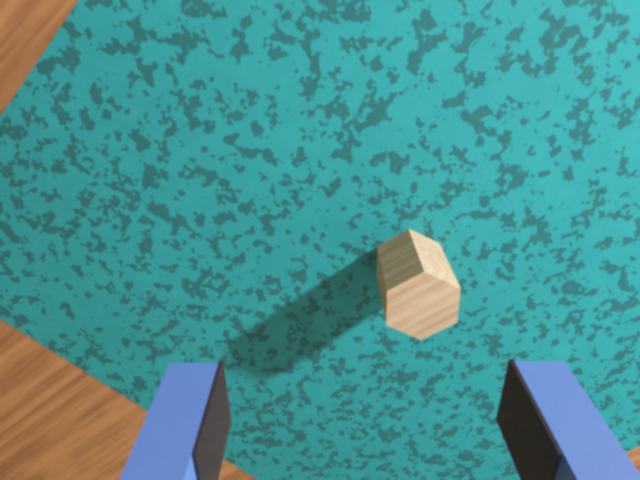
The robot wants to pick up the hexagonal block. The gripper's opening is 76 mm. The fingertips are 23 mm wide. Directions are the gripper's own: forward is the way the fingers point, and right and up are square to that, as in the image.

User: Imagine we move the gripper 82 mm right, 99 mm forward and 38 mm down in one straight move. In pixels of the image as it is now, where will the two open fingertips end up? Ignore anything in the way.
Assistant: (435, 300) and (587, 299)

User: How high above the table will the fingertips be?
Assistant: 9 mm

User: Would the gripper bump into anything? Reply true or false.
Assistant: true

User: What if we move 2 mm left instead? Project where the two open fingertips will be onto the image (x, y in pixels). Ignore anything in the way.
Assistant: (219, 391) and (493, 389)

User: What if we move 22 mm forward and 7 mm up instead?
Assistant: (238, 321) and (481, 319)

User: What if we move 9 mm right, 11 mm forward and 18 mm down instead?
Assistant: (269, 406) and (509, 405)

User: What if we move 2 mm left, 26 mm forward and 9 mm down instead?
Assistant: (237, 353) and (464, 352)

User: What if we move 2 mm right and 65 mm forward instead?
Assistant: (261, 271) and (450, 269)

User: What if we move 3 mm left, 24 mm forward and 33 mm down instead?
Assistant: (241, 411) and (455, 410)

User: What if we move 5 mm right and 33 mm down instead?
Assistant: (254, 469) and (499, 468)

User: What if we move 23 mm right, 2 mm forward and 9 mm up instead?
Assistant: (311, 358) and (591, 357)
